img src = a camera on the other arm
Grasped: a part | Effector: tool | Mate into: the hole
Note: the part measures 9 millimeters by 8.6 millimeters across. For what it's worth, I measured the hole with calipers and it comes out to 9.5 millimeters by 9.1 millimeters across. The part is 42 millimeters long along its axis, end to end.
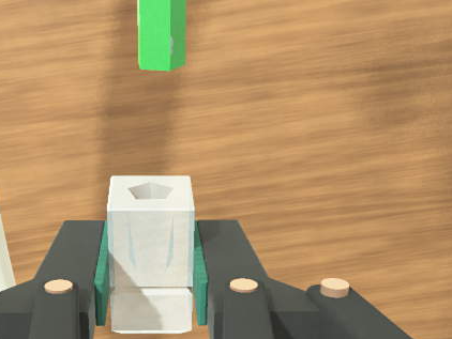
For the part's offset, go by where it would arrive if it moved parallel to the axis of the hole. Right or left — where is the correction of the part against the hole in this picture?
Left
